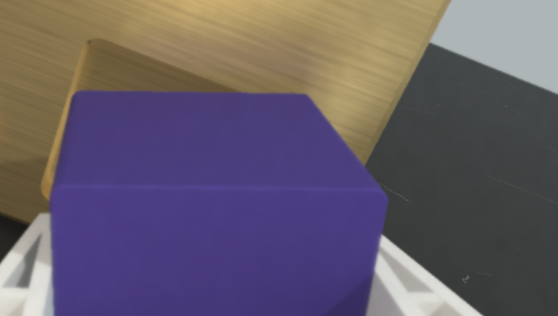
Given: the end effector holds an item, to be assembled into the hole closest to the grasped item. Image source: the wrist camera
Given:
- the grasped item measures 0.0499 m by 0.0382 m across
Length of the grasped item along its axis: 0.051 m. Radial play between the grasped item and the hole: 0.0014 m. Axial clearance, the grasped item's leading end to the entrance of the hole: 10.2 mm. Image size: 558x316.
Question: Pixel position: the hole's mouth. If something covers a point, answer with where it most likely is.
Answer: (168, 159)
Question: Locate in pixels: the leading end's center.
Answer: (187, 178)
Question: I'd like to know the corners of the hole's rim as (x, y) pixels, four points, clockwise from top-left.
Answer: (87, 32), (313, 119), (240, 273), (37, 196)
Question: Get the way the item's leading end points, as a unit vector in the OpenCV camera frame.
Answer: [-0.01, -0.46, 0.89]
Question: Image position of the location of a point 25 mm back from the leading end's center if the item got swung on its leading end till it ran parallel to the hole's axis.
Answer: (176, 224)
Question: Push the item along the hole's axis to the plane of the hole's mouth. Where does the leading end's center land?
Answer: (190, 162)
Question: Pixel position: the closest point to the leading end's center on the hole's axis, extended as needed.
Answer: (163, 174)
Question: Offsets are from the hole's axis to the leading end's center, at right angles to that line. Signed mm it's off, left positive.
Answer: -5.2 mm
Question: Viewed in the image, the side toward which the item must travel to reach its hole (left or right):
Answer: Left
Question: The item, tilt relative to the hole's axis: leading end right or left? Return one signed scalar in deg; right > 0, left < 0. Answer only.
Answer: -9
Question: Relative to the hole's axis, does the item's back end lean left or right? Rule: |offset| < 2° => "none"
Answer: Right
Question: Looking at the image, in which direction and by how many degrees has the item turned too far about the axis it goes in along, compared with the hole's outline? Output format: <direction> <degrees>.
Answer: counterclockwise 18
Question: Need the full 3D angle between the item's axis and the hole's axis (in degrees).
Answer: 9°
